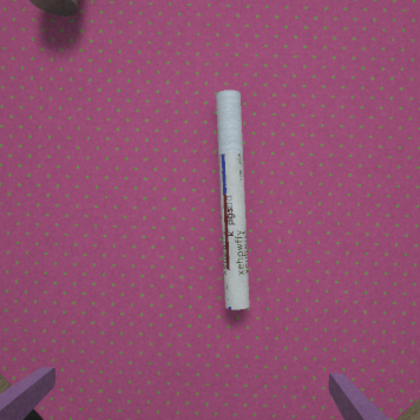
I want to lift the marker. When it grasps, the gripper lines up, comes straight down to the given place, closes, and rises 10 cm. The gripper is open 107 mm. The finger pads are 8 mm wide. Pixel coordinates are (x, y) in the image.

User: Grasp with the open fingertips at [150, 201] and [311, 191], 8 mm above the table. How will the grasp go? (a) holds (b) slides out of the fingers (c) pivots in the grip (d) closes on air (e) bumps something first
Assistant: a
